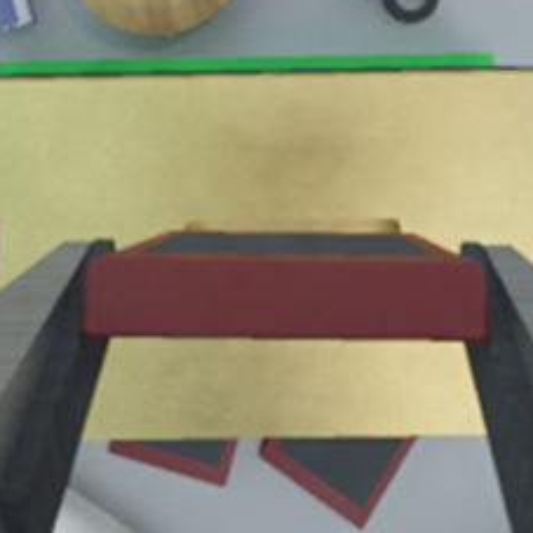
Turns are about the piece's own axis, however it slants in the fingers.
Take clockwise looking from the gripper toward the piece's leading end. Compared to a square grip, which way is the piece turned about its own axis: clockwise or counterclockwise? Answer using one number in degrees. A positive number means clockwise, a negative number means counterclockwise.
0

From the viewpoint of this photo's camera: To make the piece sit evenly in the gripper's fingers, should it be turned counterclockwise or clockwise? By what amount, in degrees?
0 degrees

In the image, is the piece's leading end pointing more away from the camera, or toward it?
Away
